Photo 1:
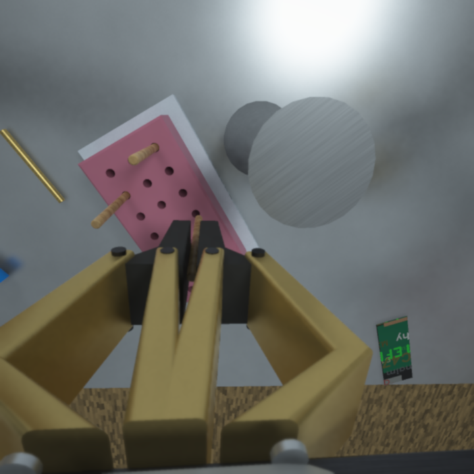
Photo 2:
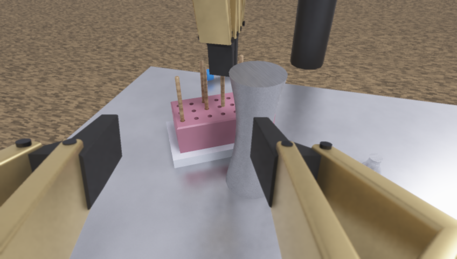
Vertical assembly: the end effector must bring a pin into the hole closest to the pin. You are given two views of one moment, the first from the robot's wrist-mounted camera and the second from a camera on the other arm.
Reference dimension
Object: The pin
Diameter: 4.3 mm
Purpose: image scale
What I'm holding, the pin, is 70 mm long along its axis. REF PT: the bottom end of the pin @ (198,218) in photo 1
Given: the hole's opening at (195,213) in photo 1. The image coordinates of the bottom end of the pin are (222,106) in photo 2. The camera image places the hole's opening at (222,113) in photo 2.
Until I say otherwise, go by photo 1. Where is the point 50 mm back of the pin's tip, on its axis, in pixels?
(194,254)
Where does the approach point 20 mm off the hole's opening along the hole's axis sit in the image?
(194,224)
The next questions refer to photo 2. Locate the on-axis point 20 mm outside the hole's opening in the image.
(222,98)
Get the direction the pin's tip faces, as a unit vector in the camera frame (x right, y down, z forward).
[0.01, 0.78, 0.62]
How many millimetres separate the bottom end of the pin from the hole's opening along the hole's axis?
11.6 mm
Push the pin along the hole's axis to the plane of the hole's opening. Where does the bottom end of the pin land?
(223,115)
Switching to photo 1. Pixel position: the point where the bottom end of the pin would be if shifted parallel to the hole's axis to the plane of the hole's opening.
(199,212)
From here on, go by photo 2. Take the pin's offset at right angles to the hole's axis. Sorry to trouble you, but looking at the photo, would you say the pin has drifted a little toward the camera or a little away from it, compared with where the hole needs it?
toward
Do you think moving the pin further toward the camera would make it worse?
Yes
